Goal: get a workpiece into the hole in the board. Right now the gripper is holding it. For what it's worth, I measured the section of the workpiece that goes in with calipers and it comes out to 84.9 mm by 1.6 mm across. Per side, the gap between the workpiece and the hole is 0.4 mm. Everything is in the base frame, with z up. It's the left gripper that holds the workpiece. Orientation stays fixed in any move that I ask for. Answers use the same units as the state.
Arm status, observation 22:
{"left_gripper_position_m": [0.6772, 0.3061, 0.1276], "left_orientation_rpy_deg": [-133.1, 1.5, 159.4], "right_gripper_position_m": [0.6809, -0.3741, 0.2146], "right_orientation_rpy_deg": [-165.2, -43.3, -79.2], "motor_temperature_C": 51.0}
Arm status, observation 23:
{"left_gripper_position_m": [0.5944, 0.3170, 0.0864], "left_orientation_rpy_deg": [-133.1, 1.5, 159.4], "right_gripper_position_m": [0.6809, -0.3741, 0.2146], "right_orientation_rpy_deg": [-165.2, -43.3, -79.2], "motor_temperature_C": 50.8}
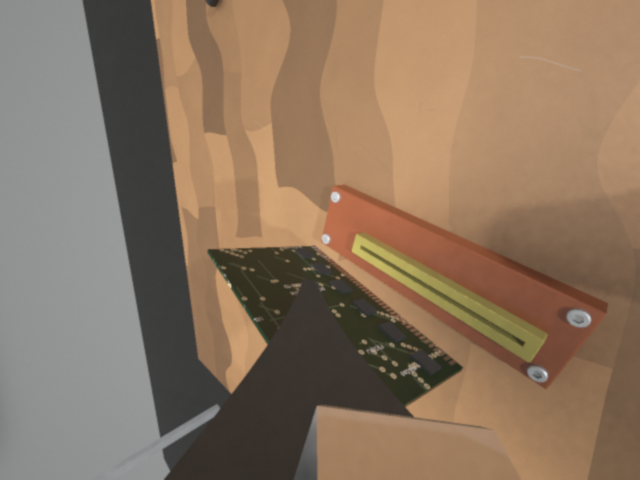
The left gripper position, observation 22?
[0.6772, 0.3061, 0.1276]

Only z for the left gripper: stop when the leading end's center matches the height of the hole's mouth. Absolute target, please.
[0.5944, 0.3170, 0.0531]
